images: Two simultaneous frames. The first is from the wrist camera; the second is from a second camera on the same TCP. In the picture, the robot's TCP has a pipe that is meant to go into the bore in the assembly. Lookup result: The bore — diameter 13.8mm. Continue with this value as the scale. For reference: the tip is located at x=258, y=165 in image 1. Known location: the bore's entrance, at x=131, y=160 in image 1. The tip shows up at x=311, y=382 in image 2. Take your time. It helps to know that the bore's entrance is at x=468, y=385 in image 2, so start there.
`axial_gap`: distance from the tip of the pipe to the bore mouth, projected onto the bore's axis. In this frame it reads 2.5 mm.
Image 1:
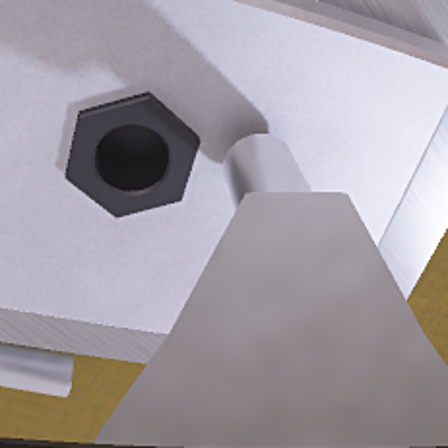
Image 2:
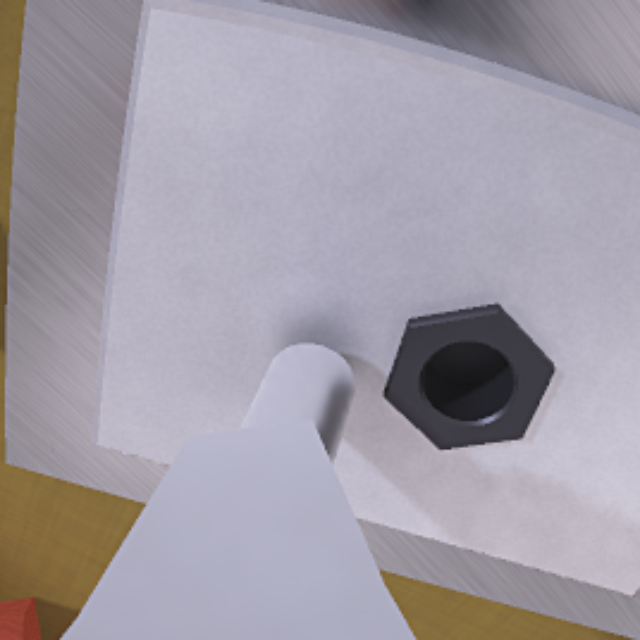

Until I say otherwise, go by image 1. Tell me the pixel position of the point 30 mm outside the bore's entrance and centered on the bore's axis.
x=130, y=259

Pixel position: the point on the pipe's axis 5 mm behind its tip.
x=263, y=179

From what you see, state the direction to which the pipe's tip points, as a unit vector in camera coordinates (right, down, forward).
[-0.25, -0.59, 0.77]

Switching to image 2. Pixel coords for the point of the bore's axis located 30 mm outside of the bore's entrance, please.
x=469, y=516

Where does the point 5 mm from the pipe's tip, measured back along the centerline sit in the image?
x=304, y=400

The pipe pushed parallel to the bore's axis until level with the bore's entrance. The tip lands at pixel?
x=314, y=373

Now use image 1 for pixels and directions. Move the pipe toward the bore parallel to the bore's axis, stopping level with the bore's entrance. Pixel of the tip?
x=256, y=159

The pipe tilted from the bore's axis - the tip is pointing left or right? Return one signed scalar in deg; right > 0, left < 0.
-3

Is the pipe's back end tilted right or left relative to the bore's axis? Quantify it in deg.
right, 3 degrees

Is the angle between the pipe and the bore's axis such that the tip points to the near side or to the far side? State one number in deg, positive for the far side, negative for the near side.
0

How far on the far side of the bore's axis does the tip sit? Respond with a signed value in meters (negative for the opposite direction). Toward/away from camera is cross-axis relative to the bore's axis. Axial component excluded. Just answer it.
+0.0035

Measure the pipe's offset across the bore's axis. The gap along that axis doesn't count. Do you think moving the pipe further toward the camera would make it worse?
No

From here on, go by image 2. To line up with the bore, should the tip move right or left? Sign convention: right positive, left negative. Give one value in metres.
+0.0231
